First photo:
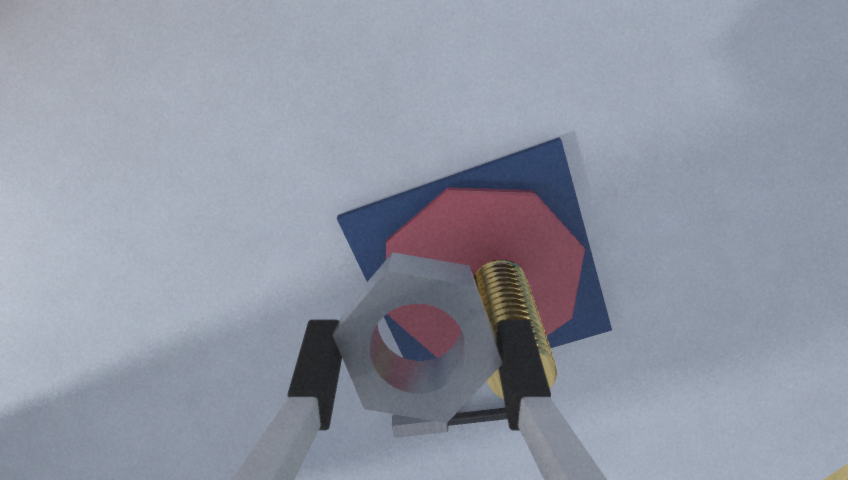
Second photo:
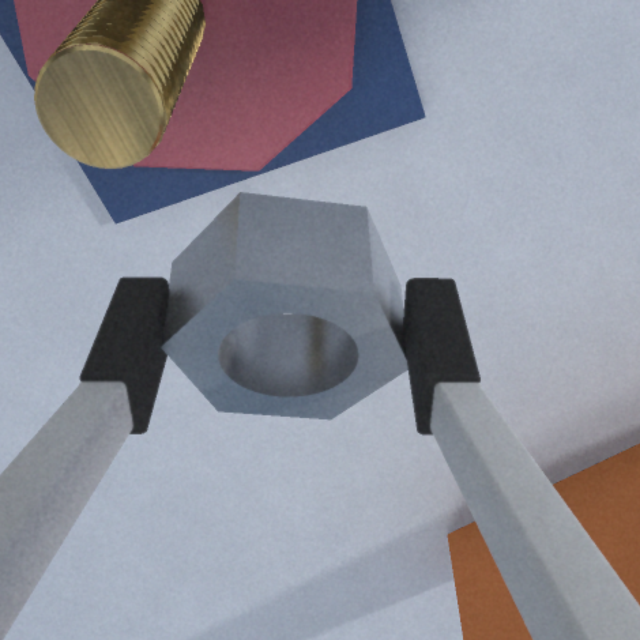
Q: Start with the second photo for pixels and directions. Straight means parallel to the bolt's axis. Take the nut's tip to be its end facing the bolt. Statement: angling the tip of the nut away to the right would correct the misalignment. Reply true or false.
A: true
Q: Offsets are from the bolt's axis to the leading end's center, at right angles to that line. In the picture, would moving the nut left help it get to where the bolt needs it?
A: Yes
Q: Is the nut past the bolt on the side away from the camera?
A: Yes
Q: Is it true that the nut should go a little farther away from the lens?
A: No
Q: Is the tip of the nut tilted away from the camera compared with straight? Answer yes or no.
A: no
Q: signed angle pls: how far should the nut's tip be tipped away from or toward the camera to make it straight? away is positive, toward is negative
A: +12.8°
